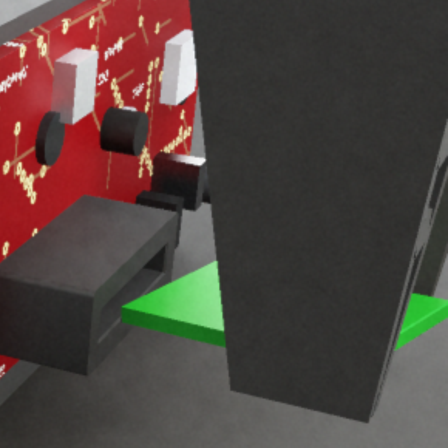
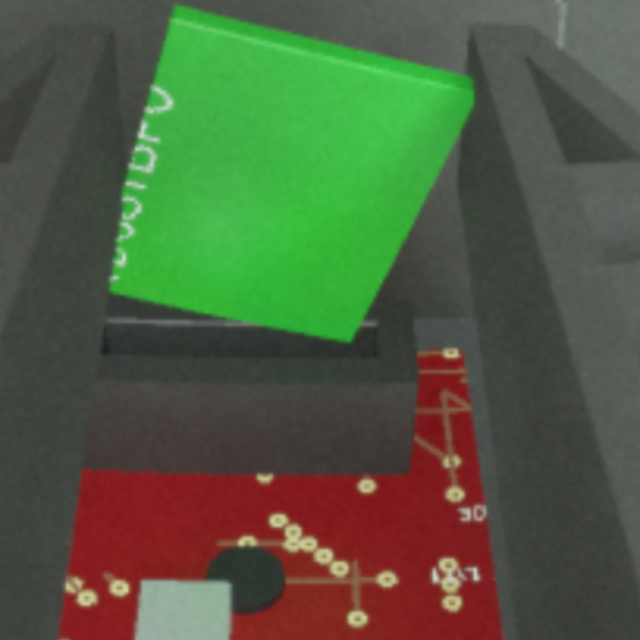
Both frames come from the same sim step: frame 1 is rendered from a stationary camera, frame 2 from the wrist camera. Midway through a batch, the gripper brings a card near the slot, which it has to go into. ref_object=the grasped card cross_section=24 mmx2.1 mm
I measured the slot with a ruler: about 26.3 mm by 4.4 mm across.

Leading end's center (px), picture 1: (174, 287)
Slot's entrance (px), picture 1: (135, 290)
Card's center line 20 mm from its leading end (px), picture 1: (311, 318)
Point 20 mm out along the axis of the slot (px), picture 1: (285, 322)
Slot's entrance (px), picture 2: (238, 339)
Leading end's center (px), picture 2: (225, 310)
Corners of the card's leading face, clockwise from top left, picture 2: (99, 272), (349, 326), (349, 343), (95, 289)
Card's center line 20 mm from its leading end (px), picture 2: (284, 161)
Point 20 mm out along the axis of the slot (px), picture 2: (230, 174)
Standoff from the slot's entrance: 5 mm
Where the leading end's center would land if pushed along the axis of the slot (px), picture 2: (227, 347)
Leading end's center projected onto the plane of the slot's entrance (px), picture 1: (138, 279)
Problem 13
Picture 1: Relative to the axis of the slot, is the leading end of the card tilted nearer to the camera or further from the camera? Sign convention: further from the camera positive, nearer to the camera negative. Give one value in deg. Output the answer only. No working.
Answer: 17.8
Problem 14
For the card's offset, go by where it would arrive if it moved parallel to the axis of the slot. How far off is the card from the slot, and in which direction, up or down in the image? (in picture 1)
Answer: 1 mm up
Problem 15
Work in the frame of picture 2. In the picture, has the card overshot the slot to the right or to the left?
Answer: It has overshot to the left.
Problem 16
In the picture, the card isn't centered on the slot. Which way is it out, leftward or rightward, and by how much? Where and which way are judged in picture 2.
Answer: Leftward, 1 mm
